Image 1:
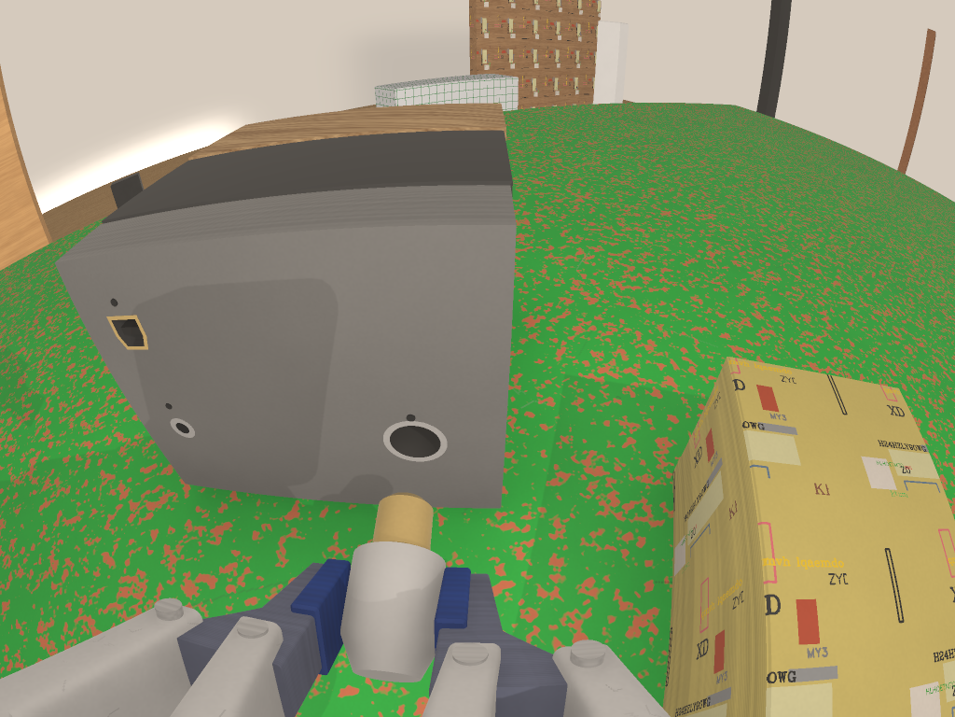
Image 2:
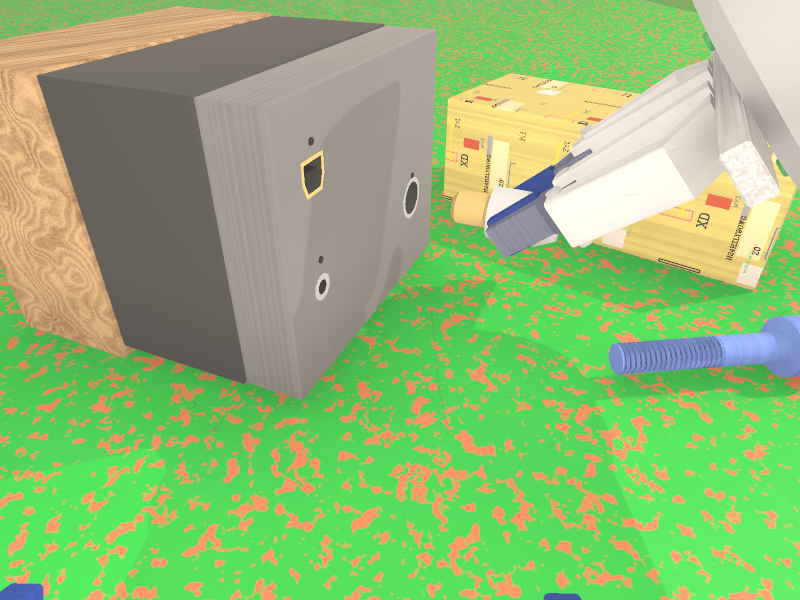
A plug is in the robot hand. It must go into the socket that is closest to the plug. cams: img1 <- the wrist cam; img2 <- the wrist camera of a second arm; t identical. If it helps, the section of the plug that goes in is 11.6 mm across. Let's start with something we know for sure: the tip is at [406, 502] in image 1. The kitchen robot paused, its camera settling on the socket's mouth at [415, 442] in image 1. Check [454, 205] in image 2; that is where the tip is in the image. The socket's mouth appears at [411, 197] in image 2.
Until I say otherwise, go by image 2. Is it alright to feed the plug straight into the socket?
Yes. It's lined up and straight, so guide it straight in.
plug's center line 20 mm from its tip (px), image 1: [396, 589]
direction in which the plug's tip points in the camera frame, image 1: [0.02, -0.65, 0.76]
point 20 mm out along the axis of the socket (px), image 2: [463, 207]
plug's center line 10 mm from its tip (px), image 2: [481, 210]
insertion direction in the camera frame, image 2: [-0.92, -0.22, 0.33]
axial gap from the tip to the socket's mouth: 16.6 mm
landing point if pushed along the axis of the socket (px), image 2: [411, 197]
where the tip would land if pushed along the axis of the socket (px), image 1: [414, 442]
